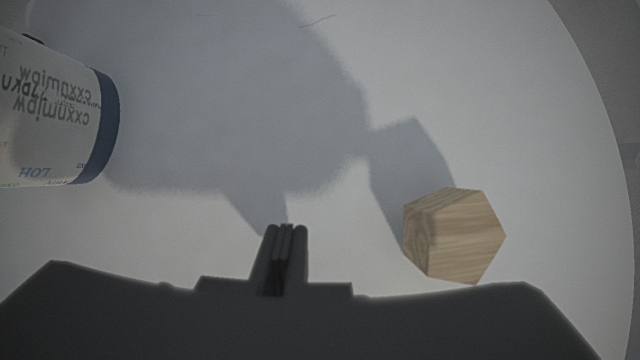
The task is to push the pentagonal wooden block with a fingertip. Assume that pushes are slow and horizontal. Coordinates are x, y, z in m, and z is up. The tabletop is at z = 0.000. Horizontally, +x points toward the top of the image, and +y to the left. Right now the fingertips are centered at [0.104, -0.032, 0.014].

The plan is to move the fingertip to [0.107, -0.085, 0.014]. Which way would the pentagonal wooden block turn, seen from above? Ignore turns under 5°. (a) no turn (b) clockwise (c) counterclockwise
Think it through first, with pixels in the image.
The push goes from [288, 250] to [430, 236].
In the image, it goes mostly right.
The center of mass is at [449, 233].
The push's line passes through the center of mass.
Pushing right, through the center of mass, slides it with almost no turn.
Answer: a
